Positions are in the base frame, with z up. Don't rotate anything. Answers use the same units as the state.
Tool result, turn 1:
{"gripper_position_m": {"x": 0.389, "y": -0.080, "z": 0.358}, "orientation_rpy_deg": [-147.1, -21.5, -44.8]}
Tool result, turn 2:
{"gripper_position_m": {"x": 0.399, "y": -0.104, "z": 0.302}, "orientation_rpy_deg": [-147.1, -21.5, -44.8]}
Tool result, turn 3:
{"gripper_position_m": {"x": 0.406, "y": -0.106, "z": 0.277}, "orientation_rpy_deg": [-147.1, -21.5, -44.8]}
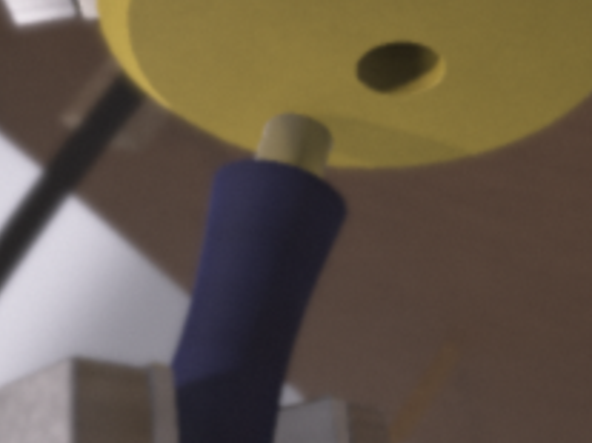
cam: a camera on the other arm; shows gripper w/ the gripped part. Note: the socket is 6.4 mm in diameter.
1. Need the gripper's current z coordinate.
0.277
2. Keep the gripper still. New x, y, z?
{"x": 0.406, "y": -0.106, "z": 0.277}
